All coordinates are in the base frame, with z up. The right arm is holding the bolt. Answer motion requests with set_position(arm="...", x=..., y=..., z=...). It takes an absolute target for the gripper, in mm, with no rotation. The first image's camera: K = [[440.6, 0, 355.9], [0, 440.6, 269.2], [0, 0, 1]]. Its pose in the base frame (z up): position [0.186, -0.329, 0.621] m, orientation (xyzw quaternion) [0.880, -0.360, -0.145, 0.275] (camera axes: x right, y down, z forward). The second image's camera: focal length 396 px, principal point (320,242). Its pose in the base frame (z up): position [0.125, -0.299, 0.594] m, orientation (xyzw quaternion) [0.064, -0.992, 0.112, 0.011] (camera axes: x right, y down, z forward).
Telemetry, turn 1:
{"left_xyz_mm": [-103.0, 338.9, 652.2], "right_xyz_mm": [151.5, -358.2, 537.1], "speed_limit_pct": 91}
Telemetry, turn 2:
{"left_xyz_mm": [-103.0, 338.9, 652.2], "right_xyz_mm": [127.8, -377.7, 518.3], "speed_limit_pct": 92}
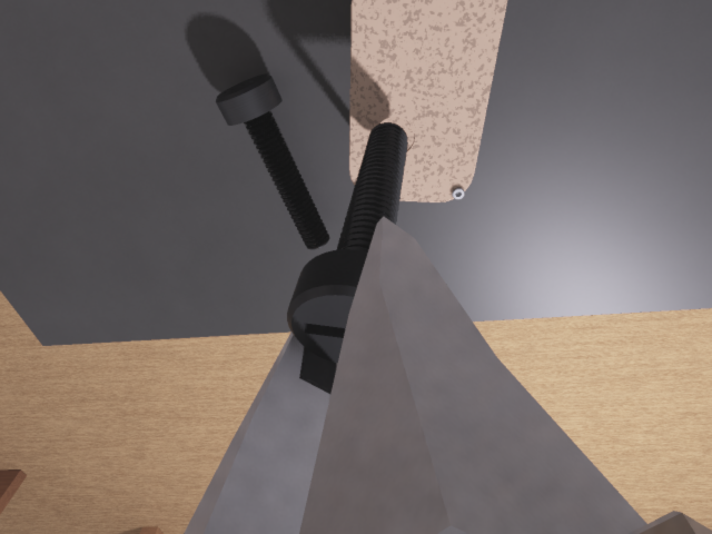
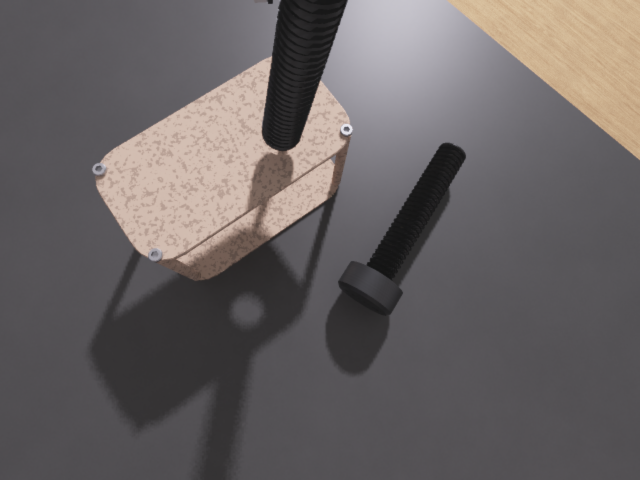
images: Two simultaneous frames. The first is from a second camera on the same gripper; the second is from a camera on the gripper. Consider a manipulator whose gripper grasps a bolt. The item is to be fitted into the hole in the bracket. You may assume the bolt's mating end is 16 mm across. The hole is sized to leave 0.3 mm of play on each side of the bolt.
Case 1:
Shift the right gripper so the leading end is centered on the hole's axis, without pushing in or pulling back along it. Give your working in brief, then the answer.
Now at [127.8, -377.7, 518.3]
Move by [0.5, -3.2, 0.0]
x: 127.8 + 0.5 = 128.3
y: -377.7 - 3.2 = -380.9
z: 518.3 + 0.0 = 518.3
Answer: set_position(arm="right", x=128.3, y=-380.9, z=518.3)

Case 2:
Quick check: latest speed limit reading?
92%

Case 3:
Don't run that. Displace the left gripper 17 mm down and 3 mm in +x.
set_position(arm="left", x=-100.0, y=338.9, z=635.2)
